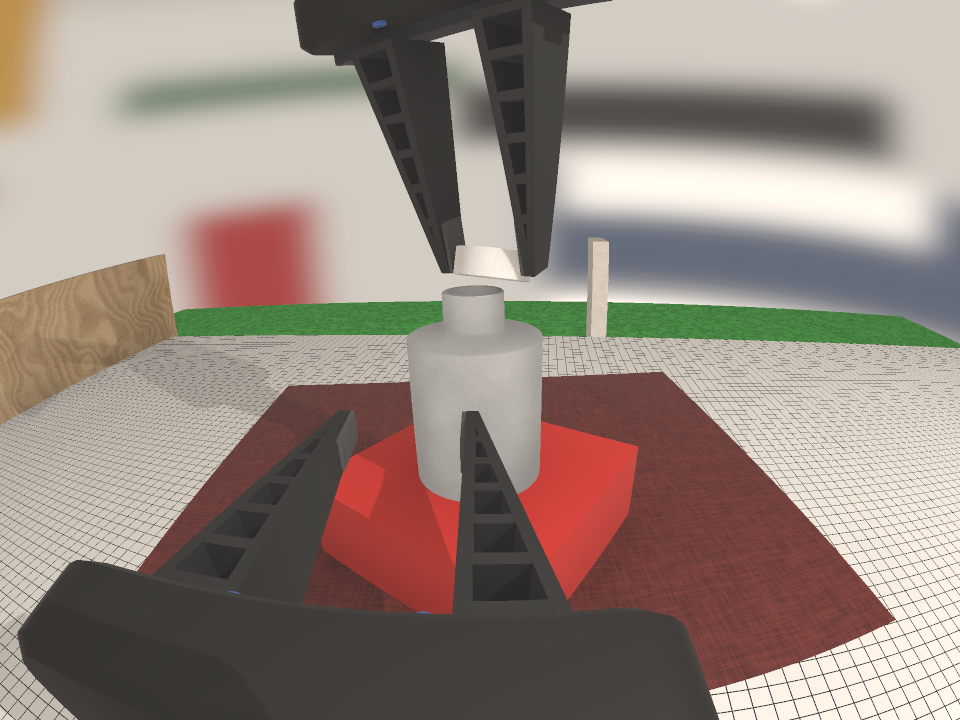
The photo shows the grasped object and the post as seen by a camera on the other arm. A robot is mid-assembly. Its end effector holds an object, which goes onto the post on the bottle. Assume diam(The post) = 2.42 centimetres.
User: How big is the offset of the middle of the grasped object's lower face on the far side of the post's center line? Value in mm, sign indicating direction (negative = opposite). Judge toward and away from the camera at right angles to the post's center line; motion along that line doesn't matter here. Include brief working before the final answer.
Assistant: Bottom at (491, 278), post at (472, 290)
Gap along the axis ≈ 3.9 mm
Pushed straight on, it lands at (491, 287)
Its miss has a component of 2.3 px away from the camera
Scale that way ≈ 0.46 px/mm
Offset = 2.3 / 0.46 = 5.0 mm
Answer: +5.0

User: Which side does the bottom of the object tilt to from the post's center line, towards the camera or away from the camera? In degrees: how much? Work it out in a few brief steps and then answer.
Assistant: If it were straight, the object would be seen about 81° from end-on
It's seen about 91° from end-on
Its top leans 91 - 81 = 10° away from the camera, so its bottom points towards the camera
Answer: Towards, 10 degrees

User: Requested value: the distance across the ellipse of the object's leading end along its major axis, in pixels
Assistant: 77 px

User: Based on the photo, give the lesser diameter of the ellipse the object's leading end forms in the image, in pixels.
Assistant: 2 px

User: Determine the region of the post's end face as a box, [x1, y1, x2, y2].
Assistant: [442, 285, 502, 296]

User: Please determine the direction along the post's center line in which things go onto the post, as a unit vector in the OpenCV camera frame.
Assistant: [0.03, 0.95, 0.32]

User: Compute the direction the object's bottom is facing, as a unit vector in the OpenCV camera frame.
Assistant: [-0.11, 0.98, 0.16]

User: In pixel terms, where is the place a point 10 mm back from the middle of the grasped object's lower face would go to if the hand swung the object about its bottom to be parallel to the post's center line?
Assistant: (490, 253)

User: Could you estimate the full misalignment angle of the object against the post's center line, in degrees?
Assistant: 13 degrees
